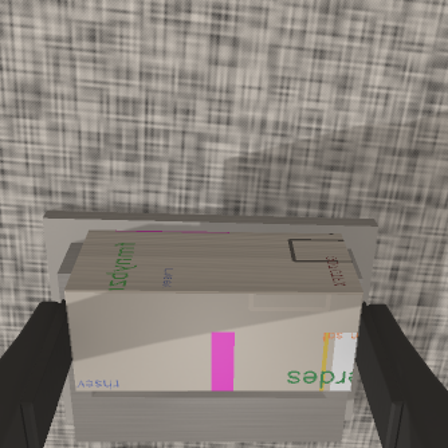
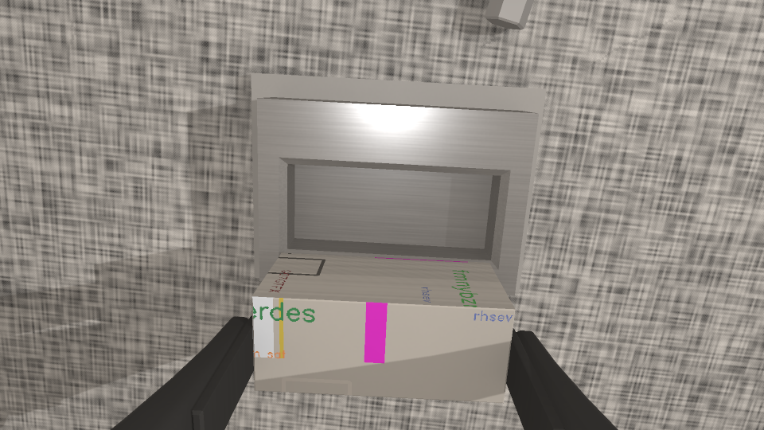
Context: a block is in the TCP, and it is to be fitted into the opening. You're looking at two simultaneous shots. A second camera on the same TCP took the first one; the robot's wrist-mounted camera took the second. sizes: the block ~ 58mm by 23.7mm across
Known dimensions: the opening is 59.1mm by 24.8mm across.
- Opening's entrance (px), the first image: (211, 352)
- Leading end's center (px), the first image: (216, 277)
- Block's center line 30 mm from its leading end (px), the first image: (216, 343)
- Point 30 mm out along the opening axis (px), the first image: (210, 425)
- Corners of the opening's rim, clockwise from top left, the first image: (92, 309), (328, 312), (320, 392), (99, 391)
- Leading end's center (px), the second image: (383, 296)
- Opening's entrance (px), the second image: (391, 215)
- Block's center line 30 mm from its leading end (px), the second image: (380, 351)
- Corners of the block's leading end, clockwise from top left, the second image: (281, 252), (489, 262), (481, 339), (282, 329)
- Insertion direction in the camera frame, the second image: [0.02, -0.26, 0.97]
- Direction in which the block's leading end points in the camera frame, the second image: [0.02, -0.26, 0.97]
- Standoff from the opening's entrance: 3 mm
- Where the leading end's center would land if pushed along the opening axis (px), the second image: (383, 292)
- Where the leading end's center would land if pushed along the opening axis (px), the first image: (216, 271)
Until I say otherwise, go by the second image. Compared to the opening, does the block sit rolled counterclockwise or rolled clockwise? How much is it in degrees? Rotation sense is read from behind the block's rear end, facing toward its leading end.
Counterclockwise, 1 degree
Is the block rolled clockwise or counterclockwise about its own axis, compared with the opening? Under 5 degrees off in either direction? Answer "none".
none
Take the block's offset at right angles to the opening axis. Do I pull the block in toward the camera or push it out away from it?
Pull it in toward the camera, 23 mm.
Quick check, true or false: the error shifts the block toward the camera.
False
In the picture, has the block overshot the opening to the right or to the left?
It has overshot to the left.
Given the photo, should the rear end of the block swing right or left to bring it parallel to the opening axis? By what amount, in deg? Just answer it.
0 degrees
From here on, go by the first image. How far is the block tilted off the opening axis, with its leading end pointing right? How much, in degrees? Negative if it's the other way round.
0
